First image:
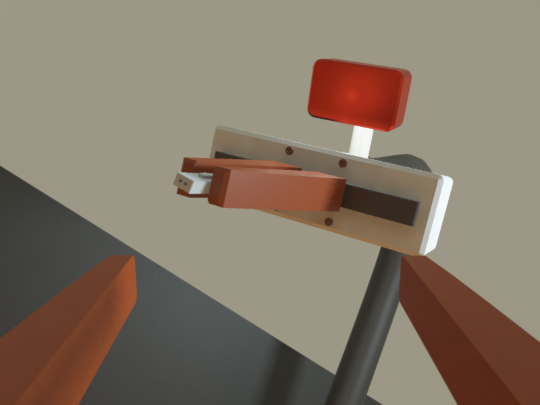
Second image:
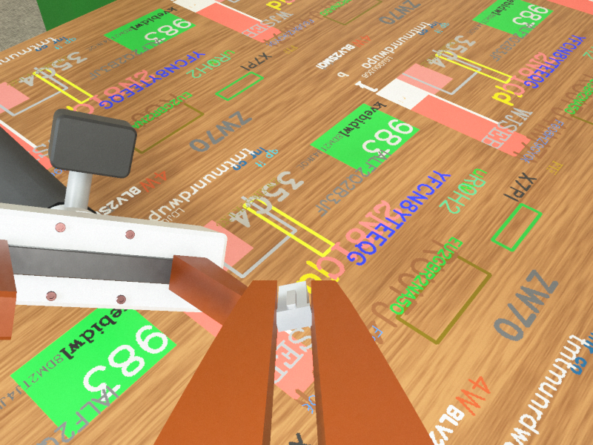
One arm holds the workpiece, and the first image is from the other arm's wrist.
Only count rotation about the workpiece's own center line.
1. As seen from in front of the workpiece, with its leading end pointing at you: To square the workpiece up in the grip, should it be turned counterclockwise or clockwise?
counterclockwise
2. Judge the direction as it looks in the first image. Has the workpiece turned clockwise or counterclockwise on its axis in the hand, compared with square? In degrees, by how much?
12° clockwise
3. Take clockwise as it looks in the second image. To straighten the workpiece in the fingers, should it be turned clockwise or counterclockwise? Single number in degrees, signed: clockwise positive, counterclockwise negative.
+12
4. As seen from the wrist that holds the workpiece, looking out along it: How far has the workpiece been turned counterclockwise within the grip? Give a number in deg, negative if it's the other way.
+12
